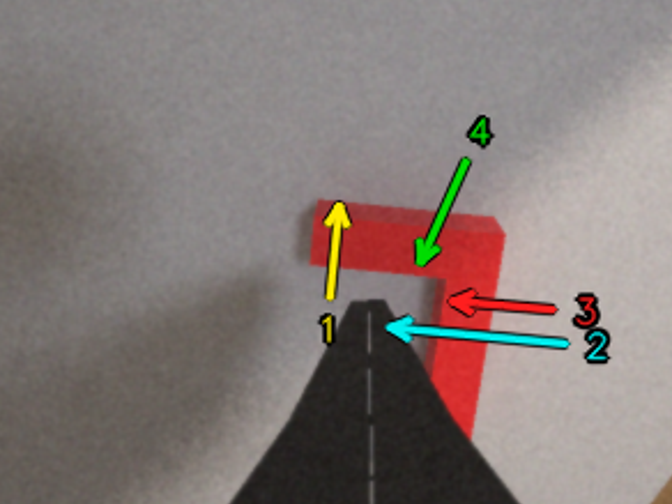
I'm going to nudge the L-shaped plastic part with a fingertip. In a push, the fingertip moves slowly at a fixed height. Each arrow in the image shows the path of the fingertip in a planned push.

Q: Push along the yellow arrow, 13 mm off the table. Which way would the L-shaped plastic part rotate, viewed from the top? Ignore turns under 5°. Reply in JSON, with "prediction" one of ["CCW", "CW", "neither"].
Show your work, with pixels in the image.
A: The push goes from (330, 297) to (339, 205).
In the image, it goes mostly up.
The center of mass is at (430, 295).
The push's line passes left of the center of mass.
Pushing up, left of the center of mass, turns it clockwise.
Answer: {"prediction": "CW"}
